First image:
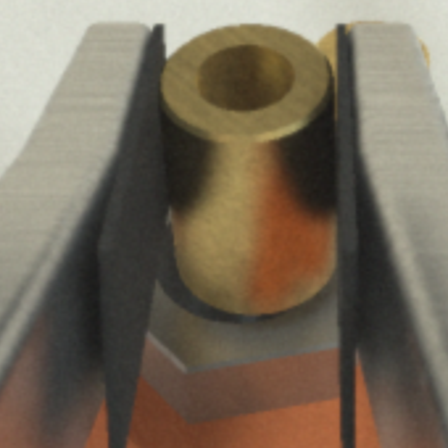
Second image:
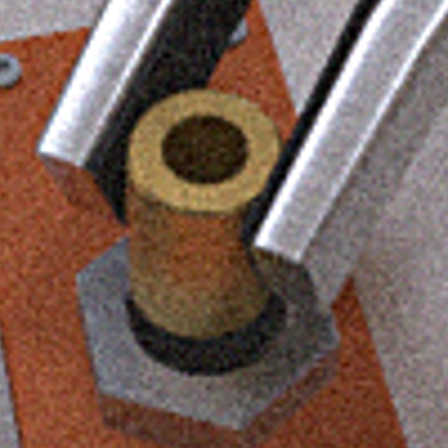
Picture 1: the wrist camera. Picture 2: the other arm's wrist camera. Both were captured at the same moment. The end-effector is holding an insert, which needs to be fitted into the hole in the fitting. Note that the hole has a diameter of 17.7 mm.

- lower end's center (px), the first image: (257, 251)
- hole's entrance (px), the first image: (241, 255)
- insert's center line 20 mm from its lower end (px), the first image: (246, 101)
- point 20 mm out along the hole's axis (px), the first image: (232, 106)
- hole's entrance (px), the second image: (206, 305)
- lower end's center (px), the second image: (201, 273)
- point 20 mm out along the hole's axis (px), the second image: (207, 201)
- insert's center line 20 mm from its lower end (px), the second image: (204, 166)
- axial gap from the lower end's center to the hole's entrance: 2.5 mm
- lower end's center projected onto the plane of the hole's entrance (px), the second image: (200, 286)
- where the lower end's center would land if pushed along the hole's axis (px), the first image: (258, 269)
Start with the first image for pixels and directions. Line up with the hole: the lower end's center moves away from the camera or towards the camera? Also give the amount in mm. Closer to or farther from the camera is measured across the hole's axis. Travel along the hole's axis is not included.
away, 2.0 mm
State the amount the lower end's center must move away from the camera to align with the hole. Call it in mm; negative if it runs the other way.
2.0
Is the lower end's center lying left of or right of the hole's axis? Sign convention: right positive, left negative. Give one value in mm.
1.6
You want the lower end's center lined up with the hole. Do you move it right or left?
left
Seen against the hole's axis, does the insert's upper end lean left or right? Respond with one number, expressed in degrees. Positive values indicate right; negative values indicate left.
-1
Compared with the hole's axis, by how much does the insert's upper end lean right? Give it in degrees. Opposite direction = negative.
-1
